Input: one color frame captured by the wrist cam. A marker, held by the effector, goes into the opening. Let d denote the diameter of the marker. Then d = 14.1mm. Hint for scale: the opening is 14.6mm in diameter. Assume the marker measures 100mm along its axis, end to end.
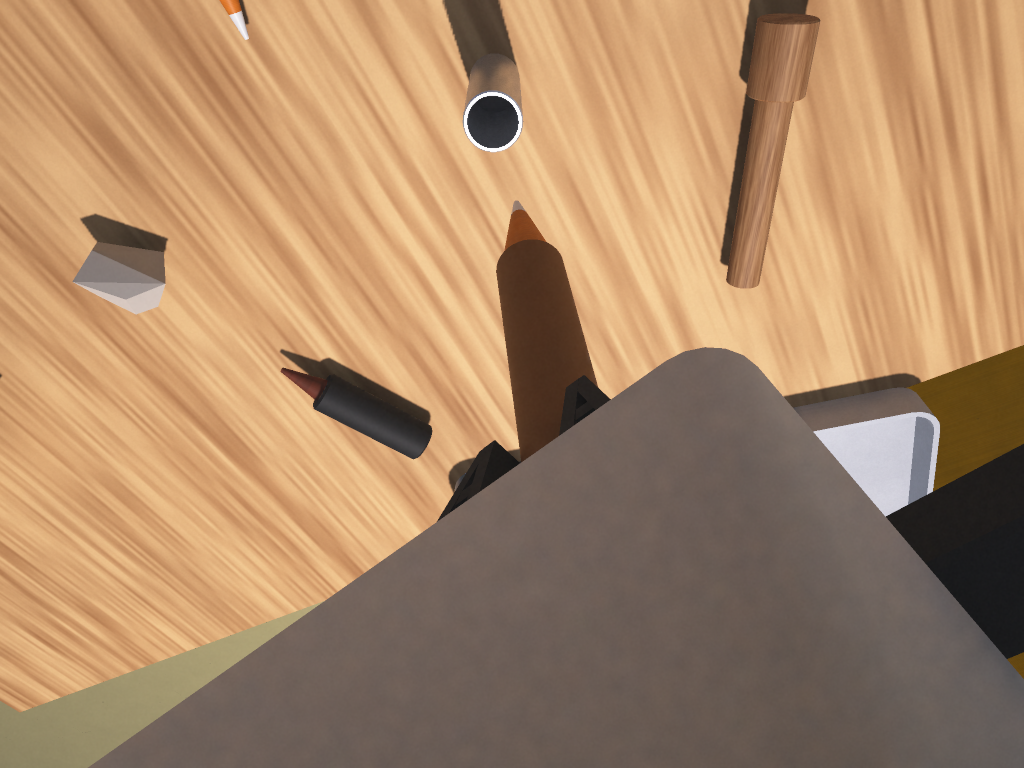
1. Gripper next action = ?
Swing the marker's rear end 4° to the left and 4° toward the viewer, pivoting on its leading end. Shift the marker 6.1 mm to the left and 7.4 mm toward the viewer. Then slide it straight in.
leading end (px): (516, 203)
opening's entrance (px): (492, 122)
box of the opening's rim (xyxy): [467, 95, 518, 148]
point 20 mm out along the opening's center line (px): (492, 144)
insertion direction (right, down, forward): [-0.02, -0.57, 0.82]
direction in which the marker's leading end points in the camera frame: [-0.09, -0.63, 0.77]
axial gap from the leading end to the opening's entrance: 41.6 mm
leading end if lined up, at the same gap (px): (490, 172)
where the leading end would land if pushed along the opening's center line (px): (514, 149)
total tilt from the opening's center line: 6°
